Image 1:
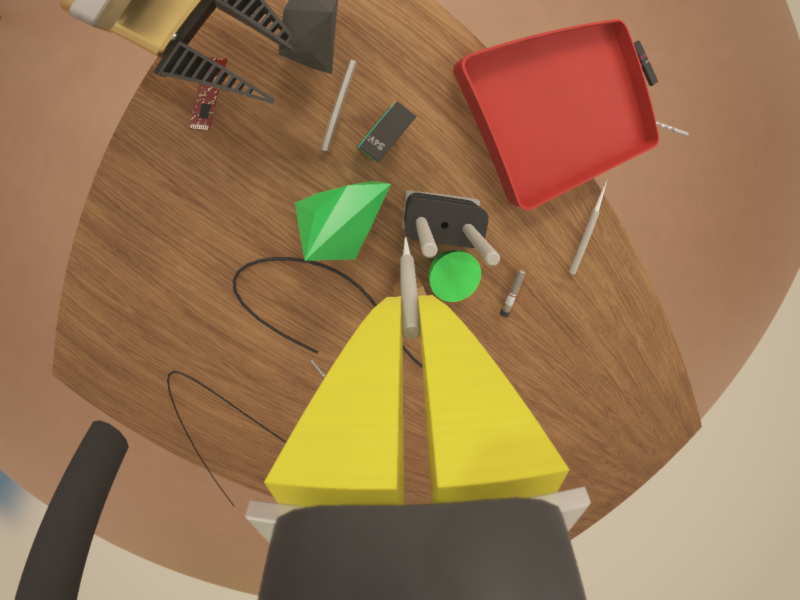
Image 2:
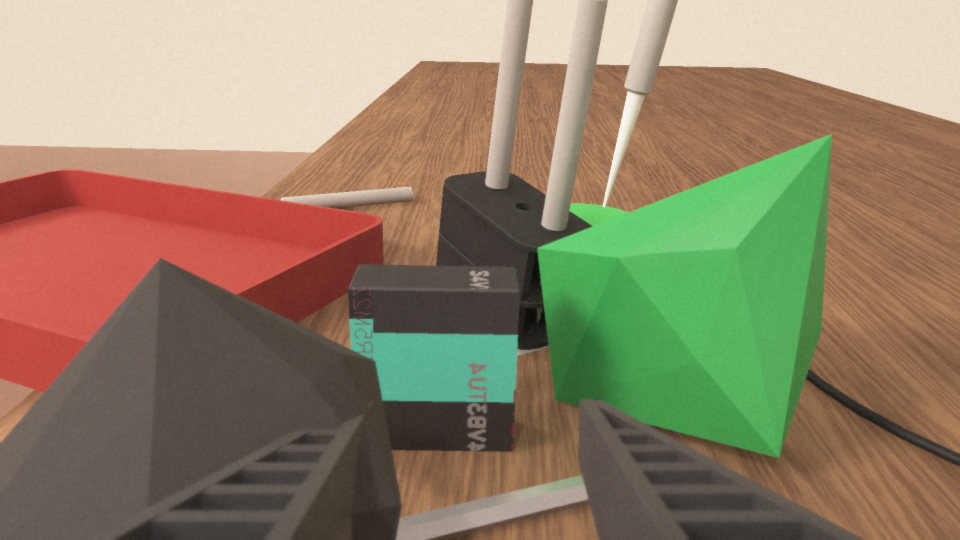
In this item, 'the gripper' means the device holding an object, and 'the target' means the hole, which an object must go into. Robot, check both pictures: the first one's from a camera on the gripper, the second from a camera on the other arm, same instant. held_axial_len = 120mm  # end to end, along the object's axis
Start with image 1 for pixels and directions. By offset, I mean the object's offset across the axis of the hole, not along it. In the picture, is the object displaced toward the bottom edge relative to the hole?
Yes
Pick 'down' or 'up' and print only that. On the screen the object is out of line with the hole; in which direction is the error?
down
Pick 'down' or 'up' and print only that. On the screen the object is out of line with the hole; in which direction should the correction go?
up
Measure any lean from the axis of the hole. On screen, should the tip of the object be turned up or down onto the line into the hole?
down
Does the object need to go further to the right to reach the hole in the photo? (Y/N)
Y
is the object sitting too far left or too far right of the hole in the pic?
too far left
